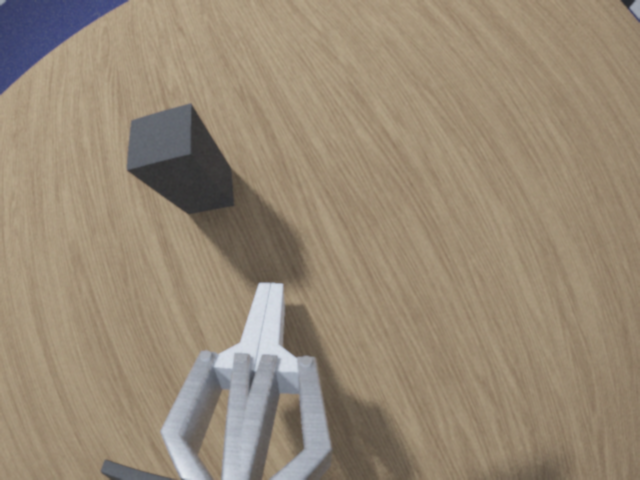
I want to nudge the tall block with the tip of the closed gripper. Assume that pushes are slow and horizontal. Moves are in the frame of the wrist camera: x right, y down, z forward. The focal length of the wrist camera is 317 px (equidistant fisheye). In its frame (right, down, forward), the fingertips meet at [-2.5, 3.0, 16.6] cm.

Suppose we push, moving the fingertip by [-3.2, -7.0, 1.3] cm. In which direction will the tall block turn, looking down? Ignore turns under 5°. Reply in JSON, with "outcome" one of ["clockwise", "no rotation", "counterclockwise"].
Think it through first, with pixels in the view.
The push goes from [272, 295] to [222, 172].
In the view, it goes mostly up.
The center of mass is at [188, 168]. Projected to the push's height, it's at [203, 184].
The push's line passes right of the center of mass.
Pushing up, right of the center of mass, turns it counterclockwise.
Answer: {"outcome": "counterclockwise"}
